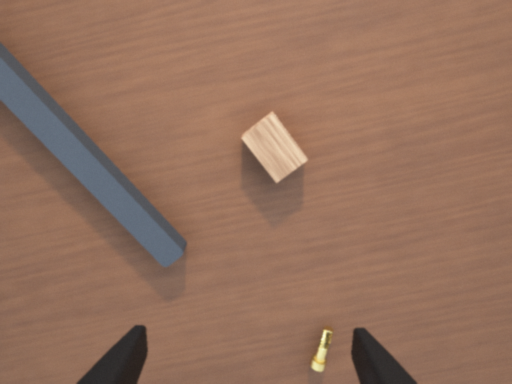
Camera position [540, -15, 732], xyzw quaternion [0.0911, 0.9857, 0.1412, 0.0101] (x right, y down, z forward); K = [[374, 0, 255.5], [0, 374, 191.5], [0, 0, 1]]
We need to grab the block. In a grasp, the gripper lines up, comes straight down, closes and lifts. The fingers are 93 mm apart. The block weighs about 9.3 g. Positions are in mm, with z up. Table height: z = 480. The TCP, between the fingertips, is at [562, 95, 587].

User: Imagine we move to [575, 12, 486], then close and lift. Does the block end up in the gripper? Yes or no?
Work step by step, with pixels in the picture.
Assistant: Open fingertips: [136, 134] and [279, 136]
Their height above the table: 6 mm
Way in: a finger hits the block at [284, 148].
Answer: No

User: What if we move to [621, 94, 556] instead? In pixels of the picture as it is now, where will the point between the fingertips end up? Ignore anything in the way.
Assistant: [143, 318]

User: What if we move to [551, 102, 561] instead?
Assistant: [274, 314]

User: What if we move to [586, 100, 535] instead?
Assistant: [213, 296]

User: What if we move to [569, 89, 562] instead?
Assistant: [235, 300]

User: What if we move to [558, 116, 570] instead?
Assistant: [266, 351]
